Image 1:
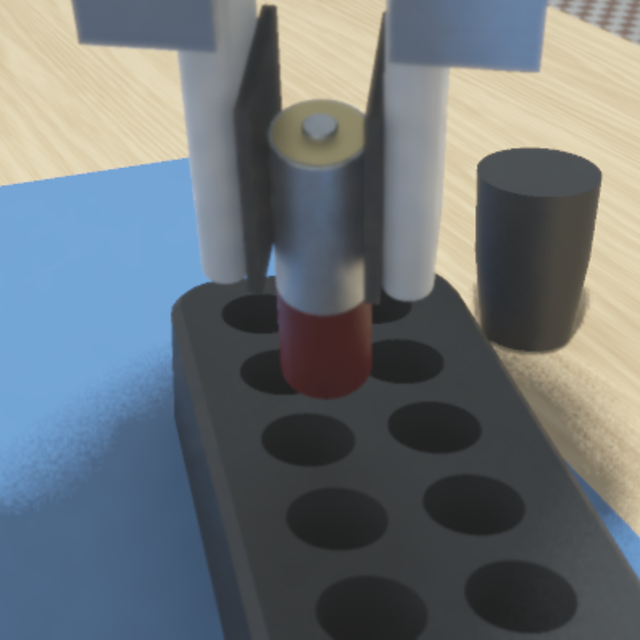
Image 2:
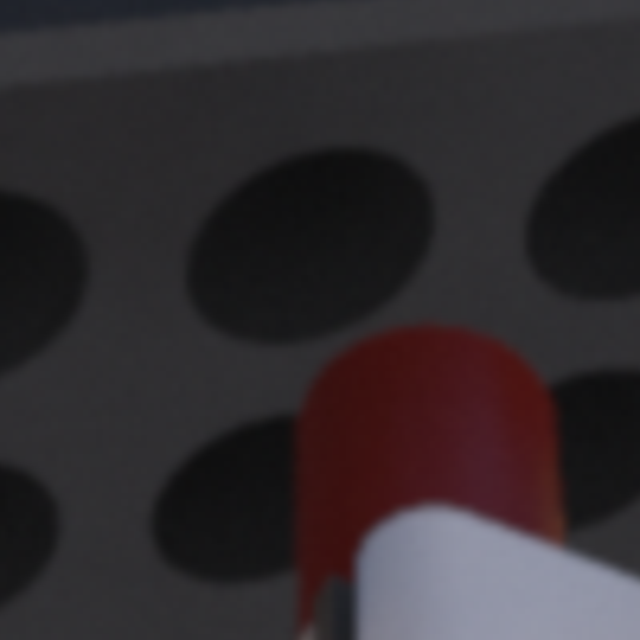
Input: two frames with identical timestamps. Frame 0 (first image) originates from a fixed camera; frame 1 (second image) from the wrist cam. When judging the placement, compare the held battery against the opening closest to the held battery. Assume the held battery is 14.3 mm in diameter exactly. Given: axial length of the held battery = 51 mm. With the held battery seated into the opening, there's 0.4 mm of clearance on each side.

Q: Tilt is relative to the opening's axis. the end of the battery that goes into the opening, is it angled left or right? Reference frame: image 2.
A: right

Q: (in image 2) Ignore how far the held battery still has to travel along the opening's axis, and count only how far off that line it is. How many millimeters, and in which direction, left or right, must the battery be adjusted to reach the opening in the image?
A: 1.7 mm, left

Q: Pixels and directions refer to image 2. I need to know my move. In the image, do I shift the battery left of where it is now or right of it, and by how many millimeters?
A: Left of it, 1.7 mm

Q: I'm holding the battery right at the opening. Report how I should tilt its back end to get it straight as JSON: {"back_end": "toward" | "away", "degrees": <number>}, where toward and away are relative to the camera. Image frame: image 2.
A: {"back_end": "away", "degrees": 14}

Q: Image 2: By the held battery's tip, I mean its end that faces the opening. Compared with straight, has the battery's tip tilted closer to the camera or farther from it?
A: Farther from the camera.

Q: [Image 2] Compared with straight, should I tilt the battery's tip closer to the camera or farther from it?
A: Closer to the camera.

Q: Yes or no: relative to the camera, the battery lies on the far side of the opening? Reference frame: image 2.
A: Yes

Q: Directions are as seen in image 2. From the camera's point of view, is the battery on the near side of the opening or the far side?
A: The far side.
